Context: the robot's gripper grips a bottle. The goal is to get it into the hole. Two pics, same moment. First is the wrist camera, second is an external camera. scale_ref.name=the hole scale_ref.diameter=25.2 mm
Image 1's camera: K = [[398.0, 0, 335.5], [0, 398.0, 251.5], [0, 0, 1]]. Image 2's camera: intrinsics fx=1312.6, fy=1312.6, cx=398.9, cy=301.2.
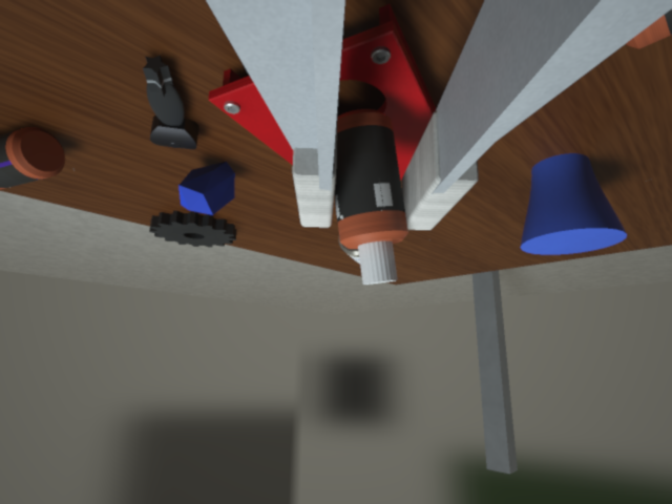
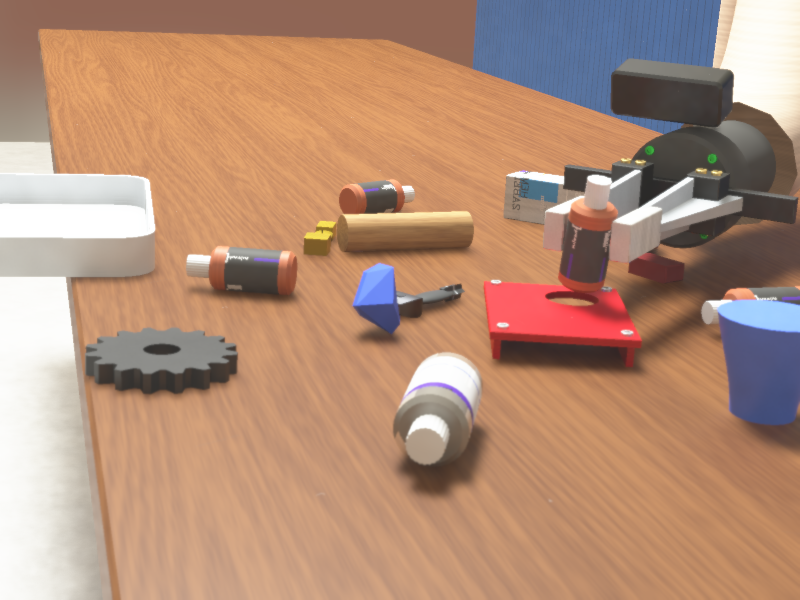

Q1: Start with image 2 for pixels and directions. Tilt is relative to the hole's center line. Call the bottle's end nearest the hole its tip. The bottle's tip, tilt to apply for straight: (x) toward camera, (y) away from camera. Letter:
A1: x
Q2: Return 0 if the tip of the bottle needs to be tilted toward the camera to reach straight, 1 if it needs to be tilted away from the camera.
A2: 0
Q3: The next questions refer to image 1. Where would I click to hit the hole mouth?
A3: (348, 105)
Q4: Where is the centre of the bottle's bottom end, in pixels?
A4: (358, 122)
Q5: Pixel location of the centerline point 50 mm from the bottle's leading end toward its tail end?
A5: (379, 275)
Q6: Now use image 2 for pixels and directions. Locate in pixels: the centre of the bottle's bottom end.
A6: (580, 284)
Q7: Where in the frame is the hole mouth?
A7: (571, 298)
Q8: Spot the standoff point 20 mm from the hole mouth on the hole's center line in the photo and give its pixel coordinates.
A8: (575, 256)
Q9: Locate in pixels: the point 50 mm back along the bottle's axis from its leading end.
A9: (598, 184)
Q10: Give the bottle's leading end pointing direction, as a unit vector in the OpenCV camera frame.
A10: [-0.10, 0.89, 0.45]
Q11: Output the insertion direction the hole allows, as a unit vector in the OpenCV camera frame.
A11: [-0.05, 0.96, 0.27]
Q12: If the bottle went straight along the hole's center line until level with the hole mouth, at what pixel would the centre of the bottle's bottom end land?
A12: (579, 298)
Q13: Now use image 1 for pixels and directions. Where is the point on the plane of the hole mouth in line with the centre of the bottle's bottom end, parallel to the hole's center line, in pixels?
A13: (358, 104)
